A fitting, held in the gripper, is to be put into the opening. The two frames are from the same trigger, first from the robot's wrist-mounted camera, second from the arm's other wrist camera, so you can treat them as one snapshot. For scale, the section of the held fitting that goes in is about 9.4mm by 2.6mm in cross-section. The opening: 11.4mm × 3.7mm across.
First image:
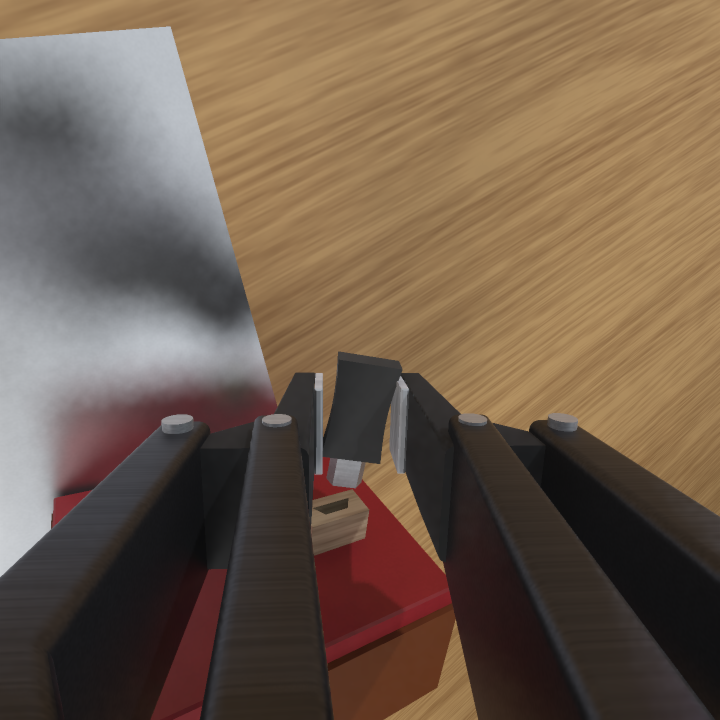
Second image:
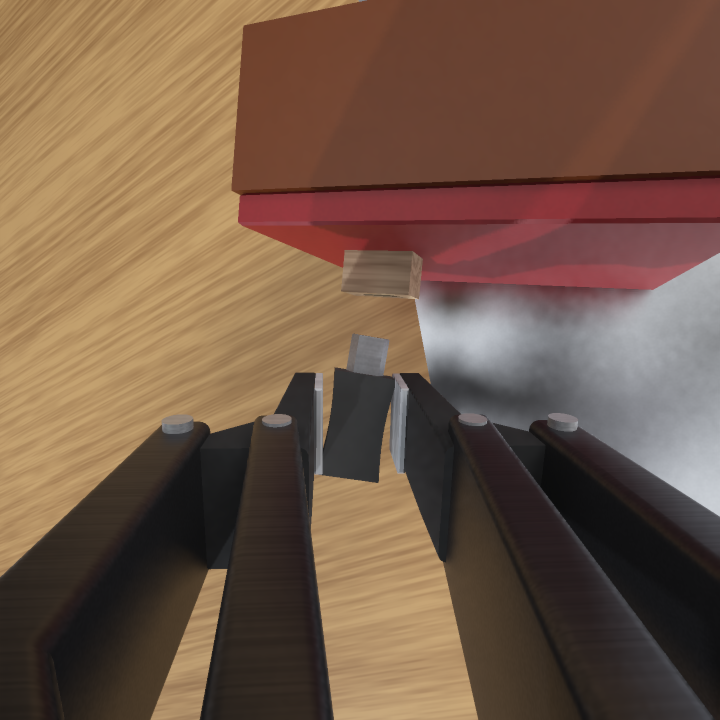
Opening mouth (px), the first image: (333, 507)
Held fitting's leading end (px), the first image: (343, 484)
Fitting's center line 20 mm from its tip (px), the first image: (358, 416)
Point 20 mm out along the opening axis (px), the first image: (340, 445)
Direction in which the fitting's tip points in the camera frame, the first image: [-0.19, 0.93, 0.33]
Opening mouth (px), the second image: (380, 295)
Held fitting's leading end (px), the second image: (371, 336)
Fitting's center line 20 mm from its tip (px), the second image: (357, 416)
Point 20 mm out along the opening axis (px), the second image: (373, 374)
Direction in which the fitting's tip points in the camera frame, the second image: [0.17, -0.98, -0.08]
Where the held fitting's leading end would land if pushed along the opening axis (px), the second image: (375, 293)
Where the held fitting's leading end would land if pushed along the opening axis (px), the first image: (339, 516)
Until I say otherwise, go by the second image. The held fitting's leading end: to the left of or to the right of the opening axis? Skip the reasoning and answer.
Left
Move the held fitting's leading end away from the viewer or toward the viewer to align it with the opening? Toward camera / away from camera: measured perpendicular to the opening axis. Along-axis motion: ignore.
Away
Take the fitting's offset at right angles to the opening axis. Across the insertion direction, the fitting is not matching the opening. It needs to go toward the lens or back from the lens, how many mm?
Back from the lens, 4 mm.
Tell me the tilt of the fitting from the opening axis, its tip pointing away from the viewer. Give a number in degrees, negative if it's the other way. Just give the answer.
-2
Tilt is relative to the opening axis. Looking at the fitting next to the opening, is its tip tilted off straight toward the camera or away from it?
Its tip is tilted off toward the camera.
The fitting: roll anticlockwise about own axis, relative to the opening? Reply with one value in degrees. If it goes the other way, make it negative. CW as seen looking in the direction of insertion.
-27
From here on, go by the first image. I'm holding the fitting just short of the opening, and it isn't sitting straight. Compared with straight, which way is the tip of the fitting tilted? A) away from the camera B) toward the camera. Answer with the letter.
B
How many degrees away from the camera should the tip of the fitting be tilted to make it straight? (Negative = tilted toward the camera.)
2°
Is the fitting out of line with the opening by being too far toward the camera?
Yes
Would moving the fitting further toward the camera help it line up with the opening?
No
